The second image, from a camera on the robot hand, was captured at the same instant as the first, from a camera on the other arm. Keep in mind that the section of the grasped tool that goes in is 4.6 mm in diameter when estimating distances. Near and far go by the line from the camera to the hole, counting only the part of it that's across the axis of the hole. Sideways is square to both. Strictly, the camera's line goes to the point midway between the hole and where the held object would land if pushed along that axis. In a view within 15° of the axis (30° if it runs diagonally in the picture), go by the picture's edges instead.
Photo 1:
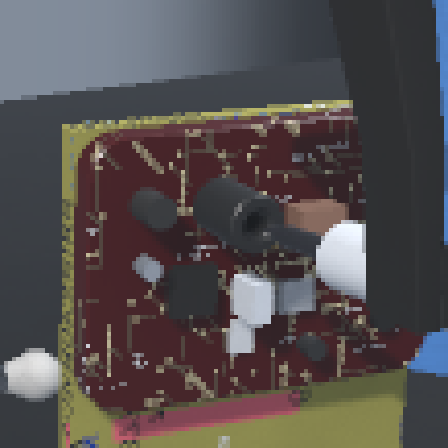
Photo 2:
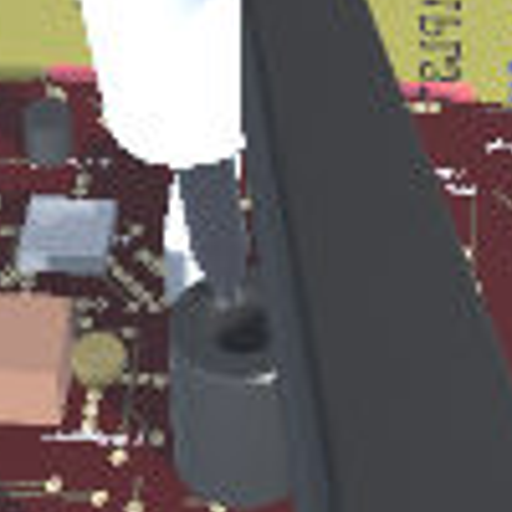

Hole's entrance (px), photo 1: (258, 225)
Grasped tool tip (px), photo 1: (266, 229)
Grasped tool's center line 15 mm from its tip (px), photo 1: (313, 245)
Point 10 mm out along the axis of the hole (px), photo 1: (284, 238)
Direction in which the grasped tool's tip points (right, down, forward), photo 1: [-0.41, -0.21, 0.89]
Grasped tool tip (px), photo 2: (230, 303)
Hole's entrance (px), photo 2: (242, 320)
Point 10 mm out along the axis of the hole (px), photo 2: (241, 236)
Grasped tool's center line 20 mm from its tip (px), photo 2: (199, 137)
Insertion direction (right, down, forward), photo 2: [-0.04, 0.82, 0.57]
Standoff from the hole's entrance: 0.001 m
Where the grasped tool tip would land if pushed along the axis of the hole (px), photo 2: (230, 314)
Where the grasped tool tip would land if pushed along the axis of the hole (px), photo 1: (263, 227)

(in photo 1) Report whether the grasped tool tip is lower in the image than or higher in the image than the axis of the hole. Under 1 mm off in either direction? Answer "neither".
neither

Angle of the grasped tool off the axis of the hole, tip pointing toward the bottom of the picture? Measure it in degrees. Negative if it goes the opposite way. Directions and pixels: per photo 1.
5

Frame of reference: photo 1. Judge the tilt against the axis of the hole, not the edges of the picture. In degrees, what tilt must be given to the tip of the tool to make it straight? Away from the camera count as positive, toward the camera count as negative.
+3°

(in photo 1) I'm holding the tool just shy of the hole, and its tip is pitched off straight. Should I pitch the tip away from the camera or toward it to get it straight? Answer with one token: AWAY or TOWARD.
AWAY

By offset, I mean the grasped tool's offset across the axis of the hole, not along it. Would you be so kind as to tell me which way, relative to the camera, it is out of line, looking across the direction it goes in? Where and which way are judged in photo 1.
Away from the camera

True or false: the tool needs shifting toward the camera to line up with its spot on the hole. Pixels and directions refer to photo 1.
True
